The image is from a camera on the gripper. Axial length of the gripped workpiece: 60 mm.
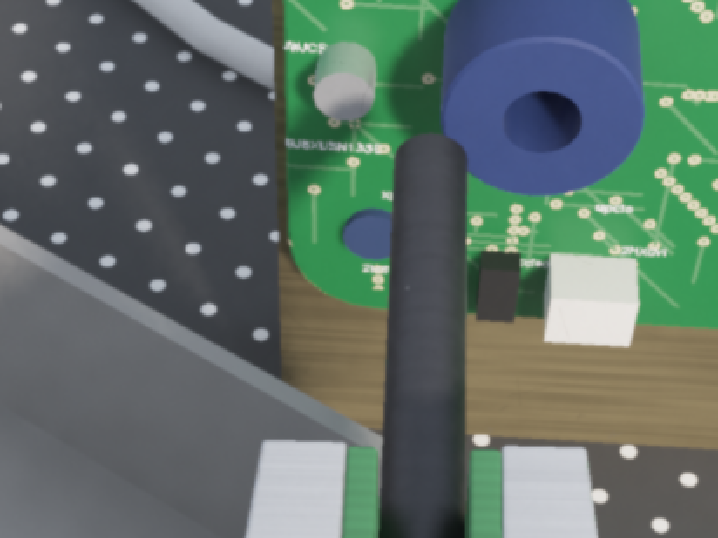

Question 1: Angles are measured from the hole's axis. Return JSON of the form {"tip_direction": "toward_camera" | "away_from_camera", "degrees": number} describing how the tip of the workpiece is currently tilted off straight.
{"tip_direction": "toward_camera", "degrees": 4}
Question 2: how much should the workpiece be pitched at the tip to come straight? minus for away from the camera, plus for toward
-4°
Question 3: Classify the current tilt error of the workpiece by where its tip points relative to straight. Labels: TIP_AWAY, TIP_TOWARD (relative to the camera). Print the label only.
TIP_TOWARD
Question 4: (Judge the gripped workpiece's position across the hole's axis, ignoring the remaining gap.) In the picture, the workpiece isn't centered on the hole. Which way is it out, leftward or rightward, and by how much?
Leftward, 11 mm
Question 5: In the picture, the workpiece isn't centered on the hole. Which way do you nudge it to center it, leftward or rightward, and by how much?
Rightward, 11 mm
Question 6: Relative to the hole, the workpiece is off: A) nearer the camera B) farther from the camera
A
